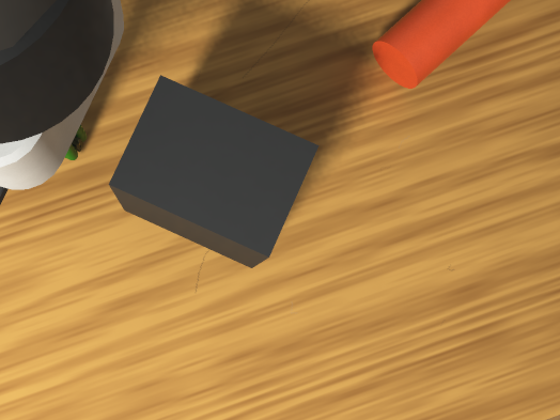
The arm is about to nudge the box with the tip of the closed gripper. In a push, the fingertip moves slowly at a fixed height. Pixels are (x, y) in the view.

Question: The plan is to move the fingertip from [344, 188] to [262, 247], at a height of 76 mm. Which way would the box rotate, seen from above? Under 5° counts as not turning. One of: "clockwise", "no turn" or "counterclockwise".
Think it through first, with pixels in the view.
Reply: In the view, it goes mostly left.
The center of mass is at [210, 181]. Projected to the push's height, it's at [213, 168].
The push's line passes below the center of mass.
Pushing left, below the center of mass, turns it clockwise.
Answer: clockwise
